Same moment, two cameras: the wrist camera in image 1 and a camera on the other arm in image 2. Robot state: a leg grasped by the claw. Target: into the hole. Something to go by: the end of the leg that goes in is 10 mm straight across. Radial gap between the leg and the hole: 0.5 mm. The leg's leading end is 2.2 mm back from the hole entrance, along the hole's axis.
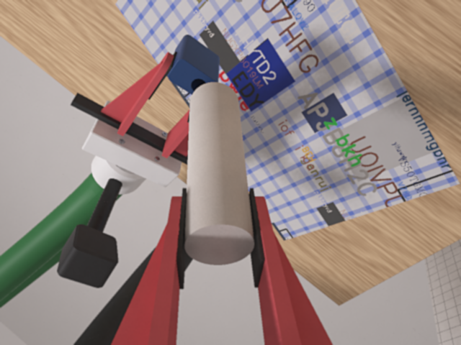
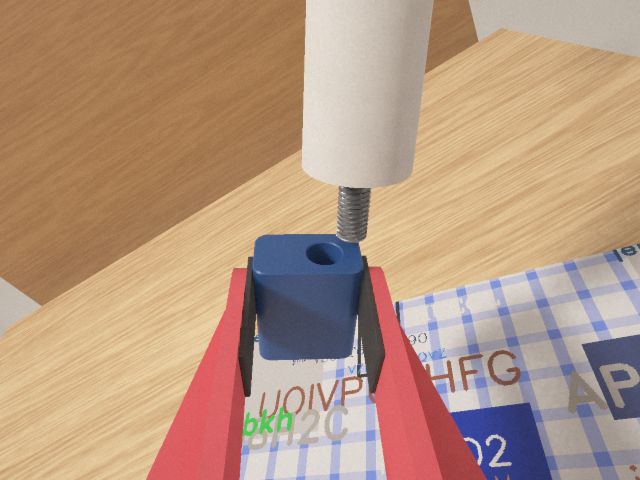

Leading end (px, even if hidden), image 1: (213, 88)
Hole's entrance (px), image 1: (199, 86)
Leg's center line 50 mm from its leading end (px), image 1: (215, 127)
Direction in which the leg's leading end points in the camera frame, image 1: [-0.05, -0.67, 0.74]
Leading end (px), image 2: (351, 235)
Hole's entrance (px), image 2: (324, 252)
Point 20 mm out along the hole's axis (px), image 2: (327, 197)
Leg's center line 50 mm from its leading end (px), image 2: (364, 68)
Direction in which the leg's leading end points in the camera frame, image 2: [-0.02, 0.85, 0.52]
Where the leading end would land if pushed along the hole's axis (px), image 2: (350, 241)
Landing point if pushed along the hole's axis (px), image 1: (214, 87)
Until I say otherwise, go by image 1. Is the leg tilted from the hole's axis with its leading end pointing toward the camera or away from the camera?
Away
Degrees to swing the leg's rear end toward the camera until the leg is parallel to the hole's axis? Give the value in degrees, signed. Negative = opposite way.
-5
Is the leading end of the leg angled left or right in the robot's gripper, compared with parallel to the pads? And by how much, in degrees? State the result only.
0 degrees
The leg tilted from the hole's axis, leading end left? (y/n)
Yes
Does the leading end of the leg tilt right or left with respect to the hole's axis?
Left
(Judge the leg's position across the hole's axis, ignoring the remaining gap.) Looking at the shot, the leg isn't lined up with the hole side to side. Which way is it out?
Right
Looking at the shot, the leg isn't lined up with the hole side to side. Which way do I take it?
Left
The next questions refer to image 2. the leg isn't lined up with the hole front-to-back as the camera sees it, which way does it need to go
forward, toward the camera
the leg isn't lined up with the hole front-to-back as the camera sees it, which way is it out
back, away from the camera
